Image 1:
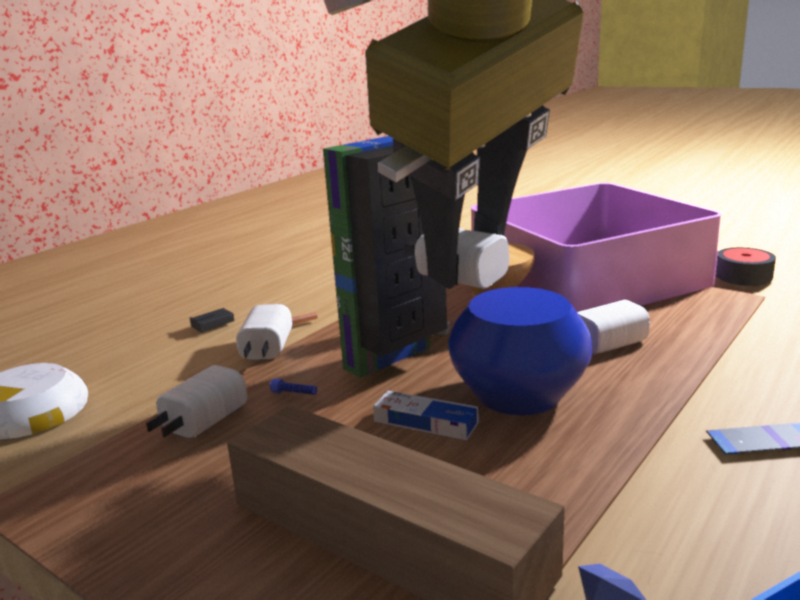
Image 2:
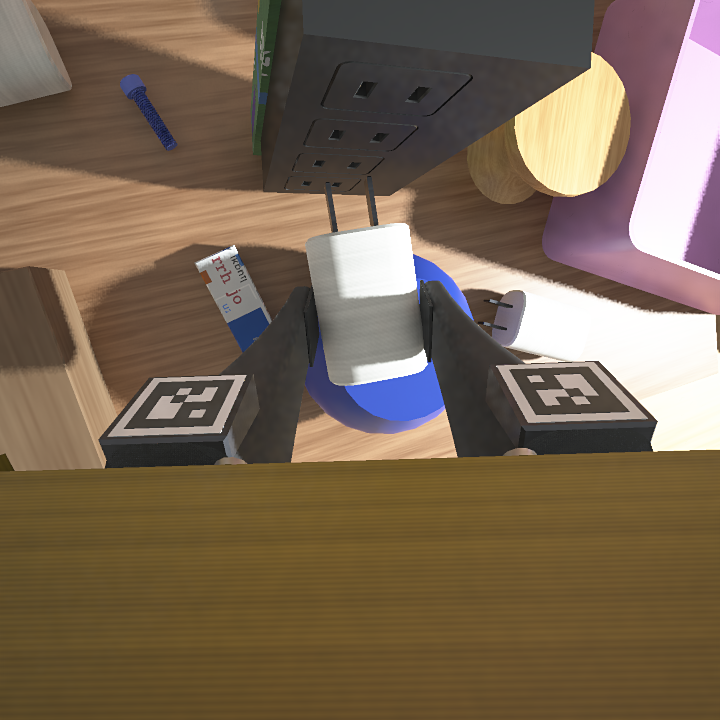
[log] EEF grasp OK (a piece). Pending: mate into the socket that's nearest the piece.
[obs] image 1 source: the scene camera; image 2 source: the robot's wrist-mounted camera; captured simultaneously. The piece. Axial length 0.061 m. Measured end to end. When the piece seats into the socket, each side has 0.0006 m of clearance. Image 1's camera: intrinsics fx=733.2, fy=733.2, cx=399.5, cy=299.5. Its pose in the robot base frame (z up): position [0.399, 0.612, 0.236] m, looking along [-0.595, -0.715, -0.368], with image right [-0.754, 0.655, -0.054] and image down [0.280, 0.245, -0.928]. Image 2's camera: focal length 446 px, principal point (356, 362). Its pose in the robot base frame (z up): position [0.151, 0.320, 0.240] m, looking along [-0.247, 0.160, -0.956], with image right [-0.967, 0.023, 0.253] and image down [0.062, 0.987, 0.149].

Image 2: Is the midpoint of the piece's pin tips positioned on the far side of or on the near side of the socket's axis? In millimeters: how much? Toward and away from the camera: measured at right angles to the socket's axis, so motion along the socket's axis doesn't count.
Far side, 5.9 mm
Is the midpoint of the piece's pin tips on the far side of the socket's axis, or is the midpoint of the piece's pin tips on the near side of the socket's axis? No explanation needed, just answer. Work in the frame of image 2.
Far side
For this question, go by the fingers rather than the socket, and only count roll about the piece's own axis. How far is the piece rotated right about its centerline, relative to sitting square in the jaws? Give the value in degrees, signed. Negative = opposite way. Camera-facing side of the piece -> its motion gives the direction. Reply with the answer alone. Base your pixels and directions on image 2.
9
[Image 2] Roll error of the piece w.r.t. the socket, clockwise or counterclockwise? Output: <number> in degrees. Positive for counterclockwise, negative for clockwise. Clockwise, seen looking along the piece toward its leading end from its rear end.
7
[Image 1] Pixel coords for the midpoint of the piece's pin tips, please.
(411, 245)
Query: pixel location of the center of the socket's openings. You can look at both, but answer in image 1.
(401, 231)
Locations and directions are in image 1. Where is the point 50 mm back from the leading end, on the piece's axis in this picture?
(478, 259)
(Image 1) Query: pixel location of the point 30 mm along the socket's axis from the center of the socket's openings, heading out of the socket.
(435, 240)
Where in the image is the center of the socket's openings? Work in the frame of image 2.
(358, 136)
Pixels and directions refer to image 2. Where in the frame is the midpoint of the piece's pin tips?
(347, 181)
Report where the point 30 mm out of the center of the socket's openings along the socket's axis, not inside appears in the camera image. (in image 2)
(360, 243)
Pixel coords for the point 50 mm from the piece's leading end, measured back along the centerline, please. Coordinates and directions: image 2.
(372, 340)
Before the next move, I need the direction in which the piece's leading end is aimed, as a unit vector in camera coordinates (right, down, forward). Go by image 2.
[-0.16, -0.97, -0.19]
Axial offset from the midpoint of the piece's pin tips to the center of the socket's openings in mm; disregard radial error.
10.8 mm
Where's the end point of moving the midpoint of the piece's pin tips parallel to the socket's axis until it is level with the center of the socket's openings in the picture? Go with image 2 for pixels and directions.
(346, 143)
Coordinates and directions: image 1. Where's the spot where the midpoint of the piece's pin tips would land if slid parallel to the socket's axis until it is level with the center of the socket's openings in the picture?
(400, 242)
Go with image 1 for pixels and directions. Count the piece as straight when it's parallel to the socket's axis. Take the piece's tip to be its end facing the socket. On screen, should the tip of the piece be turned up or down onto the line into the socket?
up
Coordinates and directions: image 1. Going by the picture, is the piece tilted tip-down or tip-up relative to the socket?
tip-down
